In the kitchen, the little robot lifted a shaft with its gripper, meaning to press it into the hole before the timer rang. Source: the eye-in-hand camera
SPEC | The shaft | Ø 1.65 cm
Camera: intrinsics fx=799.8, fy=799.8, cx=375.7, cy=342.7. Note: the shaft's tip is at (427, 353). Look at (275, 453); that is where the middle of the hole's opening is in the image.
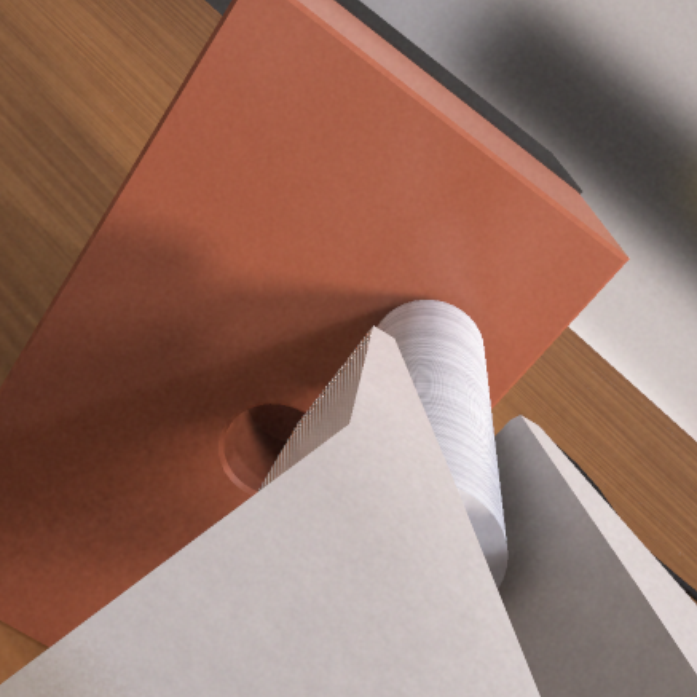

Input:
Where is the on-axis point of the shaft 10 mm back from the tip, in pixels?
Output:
(425, 383)
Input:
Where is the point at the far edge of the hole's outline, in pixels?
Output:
(268, 497)
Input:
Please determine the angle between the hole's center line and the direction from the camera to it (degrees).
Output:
32.9
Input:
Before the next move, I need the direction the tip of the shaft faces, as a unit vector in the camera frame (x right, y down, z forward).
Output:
[0.08, -0.39, 0.92]
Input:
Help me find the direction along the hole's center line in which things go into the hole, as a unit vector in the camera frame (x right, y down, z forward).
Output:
[0.06, -0.40, 0.92]
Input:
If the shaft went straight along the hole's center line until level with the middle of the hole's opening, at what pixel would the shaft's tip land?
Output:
(427, 349)
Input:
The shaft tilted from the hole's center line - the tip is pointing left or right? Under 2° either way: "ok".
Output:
ok
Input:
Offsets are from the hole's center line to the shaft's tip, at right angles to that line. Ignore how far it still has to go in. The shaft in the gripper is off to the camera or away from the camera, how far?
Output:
To the camera, 22.6 mm.
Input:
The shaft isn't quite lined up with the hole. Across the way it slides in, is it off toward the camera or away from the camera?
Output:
toward
